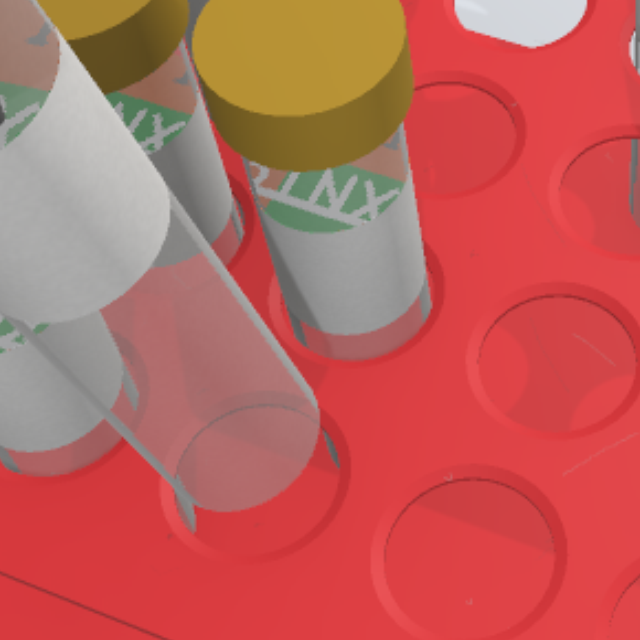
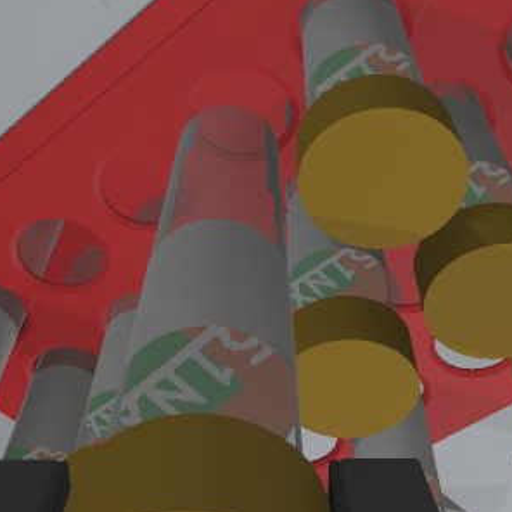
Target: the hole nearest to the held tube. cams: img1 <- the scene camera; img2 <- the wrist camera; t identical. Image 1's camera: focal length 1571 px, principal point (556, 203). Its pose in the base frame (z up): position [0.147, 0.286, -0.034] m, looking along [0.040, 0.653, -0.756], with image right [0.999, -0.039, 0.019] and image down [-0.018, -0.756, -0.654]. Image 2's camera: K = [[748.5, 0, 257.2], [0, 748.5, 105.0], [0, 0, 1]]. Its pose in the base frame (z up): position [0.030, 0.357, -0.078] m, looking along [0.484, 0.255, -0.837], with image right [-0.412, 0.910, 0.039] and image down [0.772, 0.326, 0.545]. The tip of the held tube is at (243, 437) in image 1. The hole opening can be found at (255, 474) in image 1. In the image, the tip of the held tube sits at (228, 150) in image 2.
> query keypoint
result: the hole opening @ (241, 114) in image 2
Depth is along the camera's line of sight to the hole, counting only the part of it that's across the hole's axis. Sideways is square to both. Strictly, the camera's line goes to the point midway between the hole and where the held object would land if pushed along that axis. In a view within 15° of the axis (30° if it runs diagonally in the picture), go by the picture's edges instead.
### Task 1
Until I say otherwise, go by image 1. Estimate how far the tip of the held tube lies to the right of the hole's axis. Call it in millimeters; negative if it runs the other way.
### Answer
+0.2

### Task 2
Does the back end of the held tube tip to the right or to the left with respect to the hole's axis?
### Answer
left

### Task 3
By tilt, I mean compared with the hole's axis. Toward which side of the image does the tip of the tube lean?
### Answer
Right

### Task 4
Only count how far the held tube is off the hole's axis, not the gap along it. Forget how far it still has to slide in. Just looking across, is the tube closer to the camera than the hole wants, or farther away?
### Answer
closer

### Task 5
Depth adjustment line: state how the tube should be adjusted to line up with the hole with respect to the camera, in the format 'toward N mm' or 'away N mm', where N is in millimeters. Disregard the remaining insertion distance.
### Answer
away 2.1 mm
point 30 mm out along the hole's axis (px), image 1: (212, 362)
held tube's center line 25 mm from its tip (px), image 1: (166, 345)
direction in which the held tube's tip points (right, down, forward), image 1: [0.18, 0.54, 0.82]
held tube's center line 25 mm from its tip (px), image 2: (223, 204)
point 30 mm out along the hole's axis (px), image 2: (234, 193)
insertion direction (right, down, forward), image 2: [0.03, -0.48, 0.88]
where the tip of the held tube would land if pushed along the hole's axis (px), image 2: (232, 115)
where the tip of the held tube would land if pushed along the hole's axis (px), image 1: (262, 487)

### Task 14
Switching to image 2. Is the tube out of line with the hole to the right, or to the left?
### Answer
left

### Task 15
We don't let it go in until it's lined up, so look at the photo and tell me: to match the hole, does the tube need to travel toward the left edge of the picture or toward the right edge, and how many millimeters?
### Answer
Toward the right edge, 2.1 mm

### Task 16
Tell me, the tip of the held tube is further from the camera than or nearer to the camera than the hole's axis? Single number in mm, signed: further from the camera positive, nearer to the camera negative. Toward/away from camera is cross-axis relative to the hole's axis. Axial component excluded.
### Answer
+0.4

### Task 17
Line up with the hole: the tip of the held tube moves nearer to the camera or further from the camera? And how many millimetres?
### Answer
0.4 mm nearer
